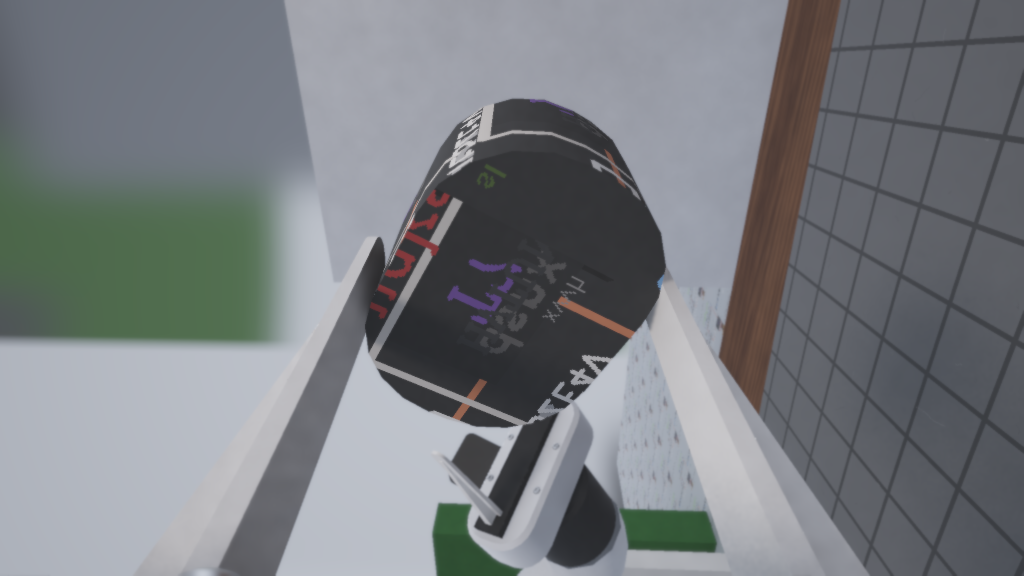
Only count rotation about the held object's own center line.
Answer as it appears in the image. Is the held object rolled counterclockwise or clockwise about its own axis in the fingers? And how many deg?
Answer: Clockwise, 29°
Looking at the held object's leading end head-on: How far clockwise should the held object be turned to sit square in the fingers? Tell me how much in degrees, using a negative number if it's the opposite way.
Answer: 29
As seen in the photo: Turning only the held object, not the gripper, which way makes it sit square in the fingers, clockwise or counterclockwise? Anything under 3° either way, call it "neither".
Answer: Counterclockwise
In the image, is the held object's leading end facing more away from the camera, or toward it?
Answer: Away
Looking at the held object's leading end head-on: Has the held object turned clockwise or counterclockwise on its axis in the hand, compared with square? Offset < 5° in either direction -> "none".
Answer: Counterclockwise
